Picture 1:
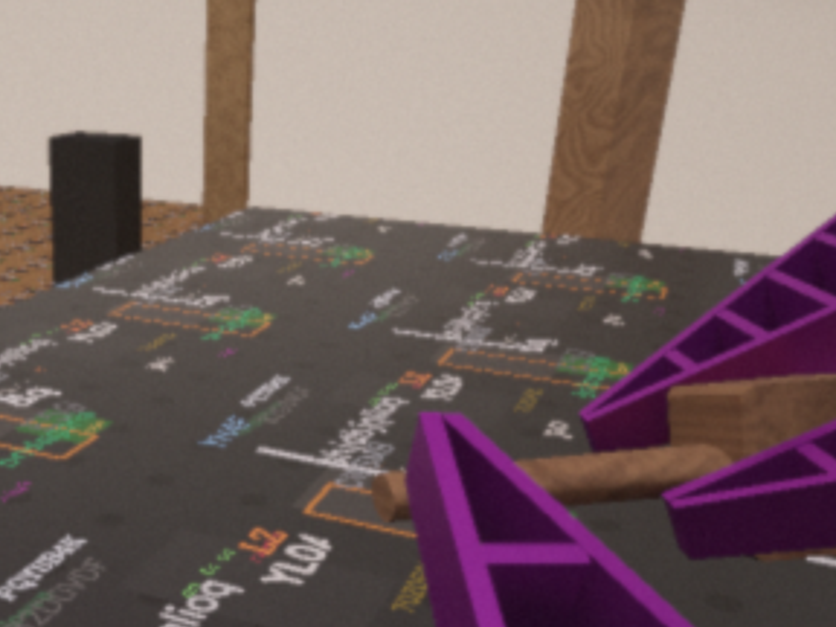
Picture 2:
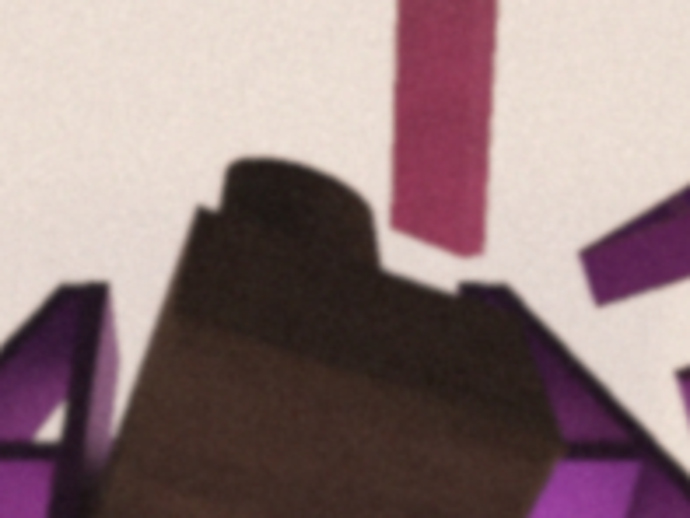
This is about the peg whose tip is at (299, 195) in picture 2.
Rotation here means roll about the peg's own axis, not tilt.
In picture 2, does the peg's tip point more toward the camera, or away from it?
Away
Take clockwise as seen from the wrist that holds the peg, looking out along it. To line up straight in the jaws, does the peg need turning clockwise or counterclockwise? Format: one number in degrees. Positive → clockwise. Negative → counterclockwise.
-20
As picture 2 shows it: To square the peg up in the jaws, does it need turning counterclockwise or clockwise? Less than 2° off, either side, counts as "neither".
Counterclockwise
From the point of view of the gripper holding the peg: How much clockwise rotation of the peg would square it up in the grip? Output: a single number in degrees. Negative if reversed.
-20
